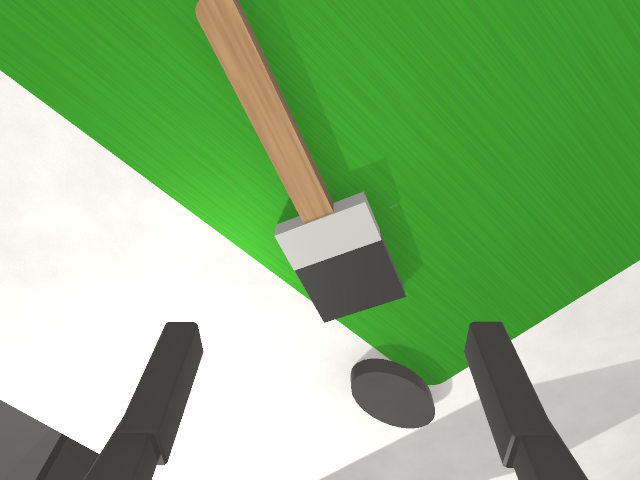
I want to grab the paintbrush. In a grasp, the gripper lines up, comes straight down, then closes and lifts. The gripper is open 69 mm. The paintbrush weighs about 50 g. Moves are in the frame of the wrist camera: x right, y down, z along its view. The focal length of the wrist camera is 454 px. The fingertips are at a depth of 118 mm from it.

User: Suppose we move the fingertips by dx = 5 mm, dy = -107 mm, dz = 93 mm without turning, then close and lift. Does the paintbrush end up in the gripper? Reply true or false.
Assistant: false

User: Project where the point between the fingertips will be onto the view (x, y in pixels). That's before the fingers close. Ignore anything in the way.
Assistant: [338, 63]

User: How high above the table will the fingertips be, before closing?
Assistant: 9 mm

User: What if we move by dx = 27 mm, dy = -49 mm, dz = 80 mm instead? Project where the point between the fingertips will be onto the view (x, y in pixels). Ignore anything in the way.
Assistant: [389, 185]

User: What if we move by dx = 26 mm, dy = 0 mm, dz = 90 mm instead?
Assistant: [384, 295]

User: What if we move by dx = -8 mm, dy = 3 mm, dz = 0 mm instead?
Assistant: [300, 347]

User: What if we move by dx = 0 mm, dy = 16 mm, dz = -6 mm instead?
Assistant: [333, 409]

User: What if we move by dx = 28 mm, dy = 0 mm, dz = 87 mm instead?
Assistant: [389, 296]

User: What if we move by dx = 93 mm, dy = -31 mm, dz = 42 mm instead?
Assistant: [592, 223]

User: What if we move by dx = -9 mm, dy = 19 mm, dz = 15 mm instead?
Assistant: [301, 390]
